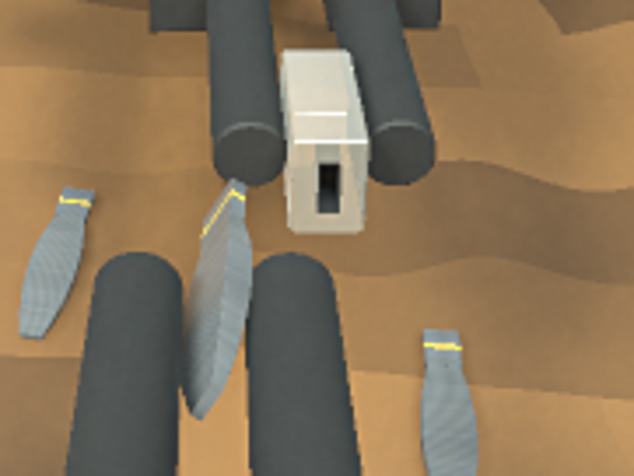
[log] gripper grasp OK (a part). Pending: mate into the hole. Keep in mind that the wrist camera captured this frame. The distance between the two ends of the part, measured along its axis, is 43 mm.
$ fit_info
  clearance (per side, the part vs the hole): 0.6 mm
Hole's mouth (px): (329, 188)
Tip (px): (225, 201)
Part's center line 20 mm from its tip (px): (217, 281)
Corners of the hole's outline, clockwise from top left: (319, 163), (342, 163), (339, 213), (316, 213)
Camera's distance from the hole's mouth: 20.0 cm
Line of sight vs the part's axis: 29.9°
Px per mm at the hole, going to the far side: 5.5
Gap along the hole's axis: 5 mm
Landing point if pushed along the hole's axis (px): (224, 181)
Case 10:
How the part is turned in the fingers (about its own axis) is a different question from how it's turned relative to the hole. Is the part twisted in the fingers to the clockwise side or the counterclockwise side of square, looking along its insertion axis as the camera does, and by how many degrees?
the clockwise side, 30.8 degrees
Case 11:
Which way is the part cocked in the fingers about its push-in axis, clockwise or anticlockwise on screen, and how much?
clockwise, 30.8°
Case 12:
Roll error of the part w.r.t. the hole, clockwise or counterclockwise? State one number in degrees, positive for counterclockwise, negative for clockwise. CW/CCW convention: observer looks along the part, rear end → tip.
-30.5
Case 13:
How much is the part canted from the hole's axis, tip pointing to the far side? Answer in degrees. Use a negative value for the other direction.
9.7
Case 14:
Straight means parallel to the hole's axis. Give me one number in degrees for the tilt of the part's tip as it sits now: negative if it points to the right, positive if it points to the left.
-3.5°
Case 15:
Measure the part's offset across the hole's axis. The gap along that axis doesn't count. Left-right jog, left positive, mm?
-15 mm
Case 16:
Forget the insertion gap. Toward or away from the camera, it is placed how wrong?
Too much toward the camera
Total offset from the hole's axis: 16 mm
